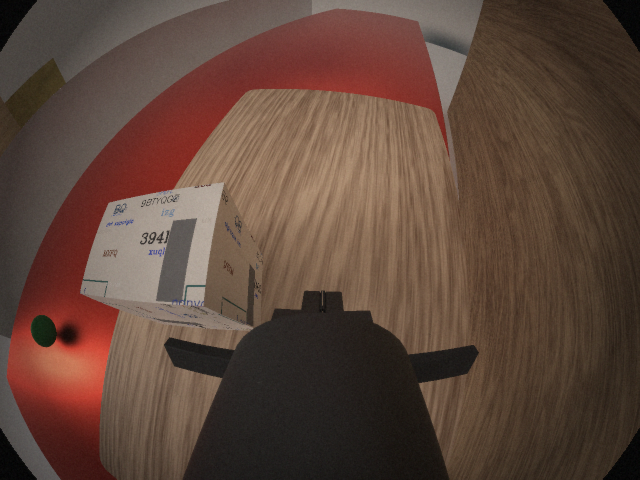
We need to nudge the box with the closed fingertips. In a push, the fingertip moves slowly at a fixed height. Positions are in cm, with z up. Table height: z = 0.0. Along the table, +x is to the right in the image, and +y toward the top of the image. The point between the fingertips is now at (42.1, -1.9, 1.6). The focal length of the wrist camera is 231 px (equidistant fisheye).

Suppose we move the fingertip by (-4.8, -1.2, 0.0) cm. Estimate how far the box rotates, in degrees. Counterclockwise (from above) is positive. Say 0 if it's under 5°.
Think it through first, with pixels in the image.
The push goes from (322, 299) to (237, 316).
In the image, it goes mostly left.
The center of mass is at (181, 272). Projected to the push's height, it's at (198, 284).
The push's line passes below the center of mass.
Pushing left, below the center of mass, turns it clockwise.
Answer: -29

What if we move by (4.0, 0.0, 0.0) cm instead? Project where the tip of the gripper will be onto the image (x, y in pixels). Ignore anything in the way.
(394, 297)

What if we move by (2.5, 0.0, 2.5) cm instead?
(378, 285)

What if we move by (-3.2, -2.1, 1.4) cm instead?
(256, 333)

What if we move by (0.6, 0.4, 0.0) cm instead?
(333, 292)
